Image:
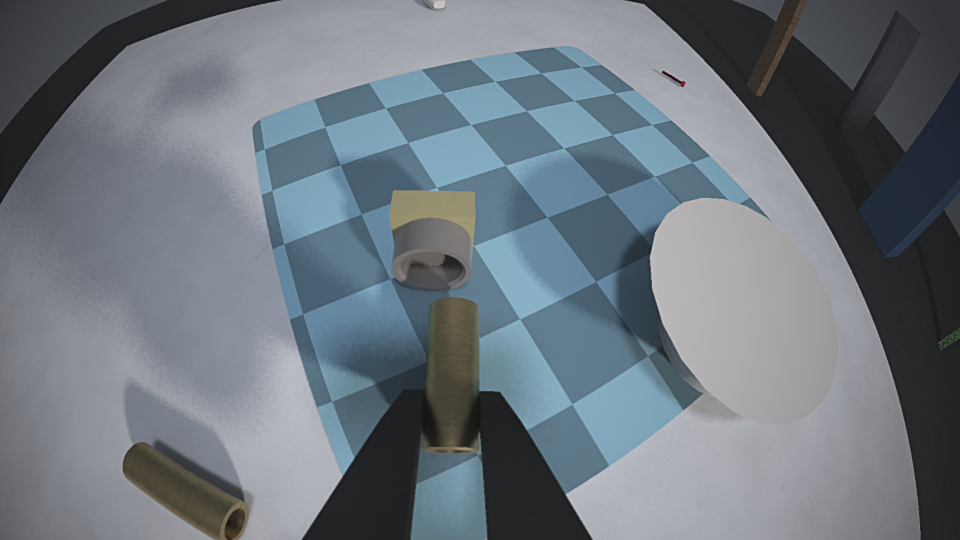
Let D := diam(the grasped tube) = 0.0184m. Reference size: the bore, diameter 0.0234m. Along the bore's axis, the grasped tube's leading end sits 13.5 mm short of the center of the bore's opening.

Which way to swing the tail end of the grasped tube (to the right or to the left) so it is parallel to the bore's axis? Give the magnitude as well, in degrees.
0 deg

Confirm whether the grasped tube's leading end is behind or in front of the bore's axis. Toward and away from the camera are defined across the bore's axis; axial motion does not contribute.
behind

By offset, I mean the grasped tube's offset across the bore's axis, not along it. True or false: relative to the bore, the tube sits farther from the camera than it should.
True

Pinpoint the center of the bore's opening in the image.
[431, 271]

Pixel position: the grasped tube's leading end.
[453, 308]

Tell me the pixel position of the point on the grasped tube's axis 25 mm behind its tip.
[452, 374]

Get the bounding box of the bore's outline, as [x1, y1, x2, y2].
[400, 254, 462, 287]

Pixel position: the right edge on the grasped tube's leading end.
[478, 309]

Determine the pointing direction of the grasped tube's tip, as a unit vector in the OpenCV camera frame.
[0.01, -0.85, 0.53]

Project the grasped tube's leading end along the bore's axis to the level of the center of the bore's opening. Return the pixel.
[454, 277]
